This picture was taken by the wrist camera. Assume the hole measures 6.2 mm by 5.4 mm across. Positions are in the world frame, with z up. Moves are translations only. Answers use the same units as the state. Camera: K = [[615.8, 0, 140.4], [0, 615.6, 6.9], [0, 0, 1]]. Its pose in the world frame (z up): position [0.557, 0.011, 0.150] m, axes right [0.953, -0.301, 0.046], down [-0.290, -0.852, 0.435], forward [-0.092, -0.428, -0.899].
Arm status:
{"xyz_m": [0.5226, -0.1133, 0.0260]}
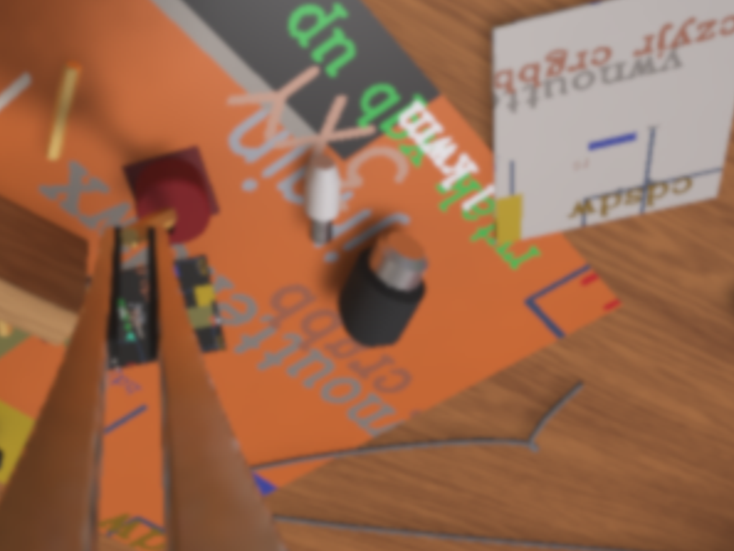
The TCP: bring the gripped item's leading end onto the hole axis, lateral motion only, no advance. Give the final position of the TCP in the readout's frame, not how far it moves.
[0.5197, -0.1208, 0.0271]

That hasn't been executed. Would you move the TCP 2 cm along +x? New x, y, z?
[0.5426, -0.1133, 0.0260]
